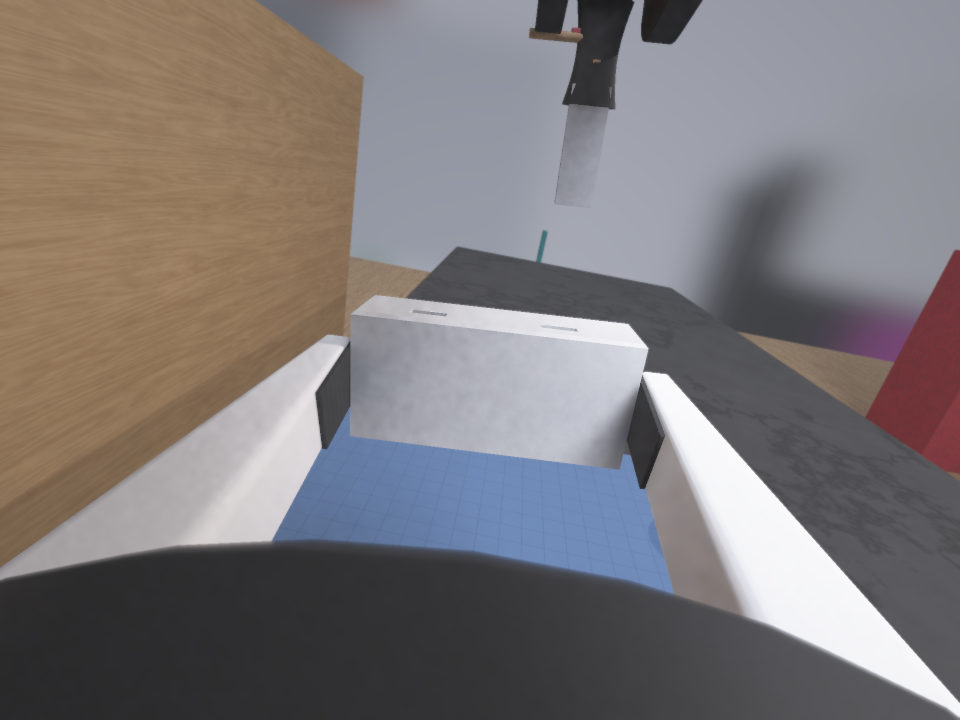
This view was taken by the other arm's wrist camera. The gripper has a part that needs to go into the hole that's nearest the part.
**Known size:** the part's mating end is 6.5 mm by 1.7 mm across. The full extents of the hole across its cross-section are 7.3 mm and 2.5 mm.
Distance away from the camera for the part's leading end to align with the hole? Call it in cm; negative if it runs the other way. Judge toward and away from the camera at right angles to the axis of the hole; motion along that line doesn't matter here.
0.33

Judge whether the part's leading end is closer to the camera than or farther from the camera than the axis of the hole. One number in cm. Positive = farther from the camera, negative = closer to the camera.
-0.33

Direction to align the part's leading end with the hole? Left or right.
Right

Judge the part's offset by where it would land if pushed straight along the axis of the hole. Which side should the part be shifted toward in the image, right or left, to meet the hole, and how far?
Right, 1.1 mm

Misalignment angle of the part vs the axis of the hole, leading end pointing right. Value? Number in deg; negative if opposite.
0

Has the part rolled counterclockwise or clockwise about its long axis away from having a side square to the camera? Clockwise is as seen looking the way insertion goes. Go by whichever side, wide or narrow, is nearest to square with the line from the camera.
Counterclockwise

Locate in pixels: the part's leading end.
(572, 205)

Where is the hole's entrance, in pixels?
(558, 327)

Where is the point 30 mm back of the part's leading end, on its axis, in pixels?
(604, 5)

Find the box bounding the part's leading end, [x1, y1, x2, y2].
[554, 203, 591, 208]

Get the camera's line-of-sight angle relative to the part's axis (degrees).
89 degrees

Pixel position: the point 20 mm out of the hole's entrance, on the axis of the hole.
(575, 225)

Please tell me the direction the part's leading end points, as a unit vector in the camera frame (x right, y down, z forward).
[-0.10, 0.93, 0.35]

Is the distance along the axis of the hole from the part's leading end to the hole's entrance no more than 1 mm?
No

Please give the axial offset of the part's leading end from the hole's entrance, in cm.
2.35 cm

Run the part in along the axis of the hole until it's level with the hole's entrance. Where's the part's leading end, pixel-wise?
(552, 331)

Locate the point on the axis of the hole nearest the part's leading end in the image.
(578, 206)
